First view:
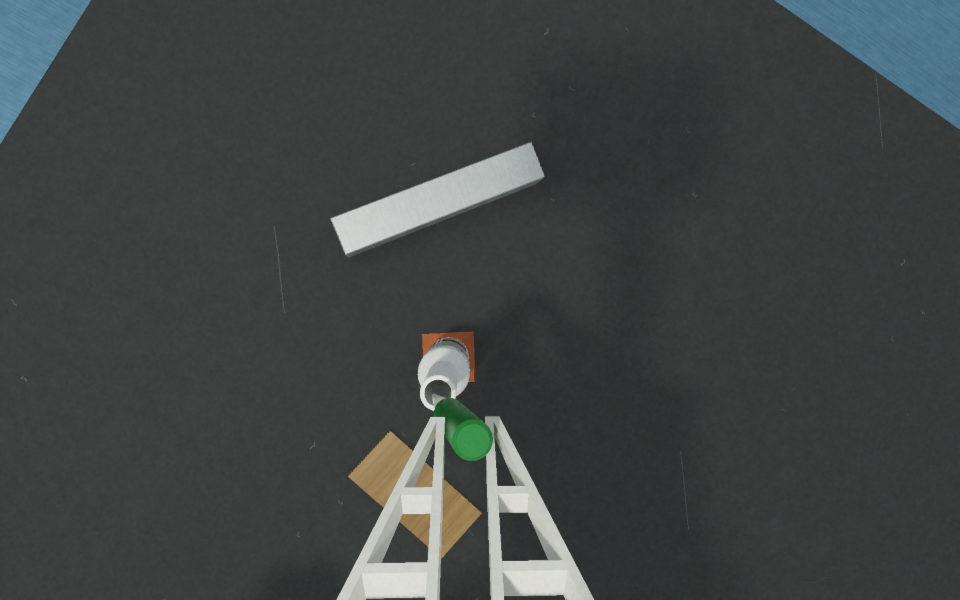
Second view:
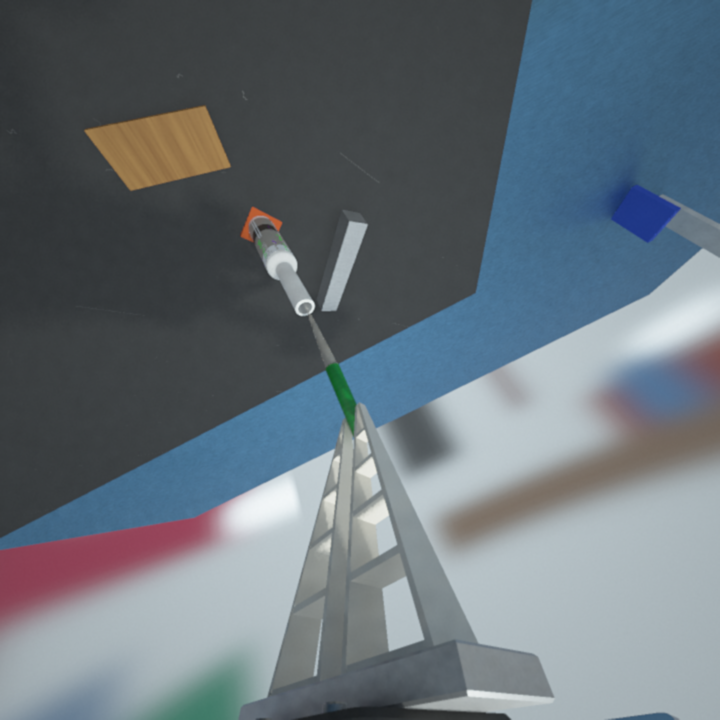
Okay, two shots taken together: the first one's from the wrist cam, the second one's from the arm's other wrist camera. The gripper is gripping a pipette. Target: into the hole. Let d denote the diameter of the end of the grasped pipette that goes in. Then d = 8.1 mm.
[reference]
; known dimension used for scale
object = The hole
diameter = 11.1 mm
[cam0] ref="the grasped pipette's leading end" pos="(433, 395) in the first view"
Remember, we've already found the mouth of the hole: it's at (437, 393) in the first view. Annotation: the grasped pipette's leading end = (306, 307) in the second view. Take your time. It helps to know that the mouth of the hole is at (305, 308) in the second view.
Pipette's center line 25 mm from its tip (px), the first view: (439, 402)
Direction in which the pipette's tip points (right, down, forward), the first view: [-0.16, 0.06, 0.98]
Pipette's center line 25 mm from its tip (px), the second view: (317, 333)
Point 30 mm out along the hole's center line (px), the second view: (319, 334)
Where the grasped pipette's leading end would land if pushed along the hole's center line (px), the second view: (305, 306)
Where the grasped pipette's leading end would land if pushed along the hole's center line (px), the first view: (433, 395)
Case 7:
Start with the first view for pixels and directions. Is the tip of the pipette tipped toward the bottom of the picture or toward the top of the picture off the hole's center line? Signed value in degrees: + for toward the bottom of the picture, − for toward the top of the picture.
4
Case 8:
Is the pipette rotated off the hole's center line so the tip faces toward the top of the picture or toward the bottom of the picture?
Down
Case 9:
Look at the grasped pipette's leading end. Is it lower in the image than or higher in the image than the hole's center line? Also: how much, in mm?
Lower, 0.8 mm
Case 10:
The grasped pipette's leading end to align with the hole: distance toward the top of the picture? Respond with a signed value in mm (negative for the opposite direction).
0.8
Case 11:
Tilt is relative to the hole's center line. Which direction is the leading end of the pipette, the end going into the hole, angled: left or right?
left
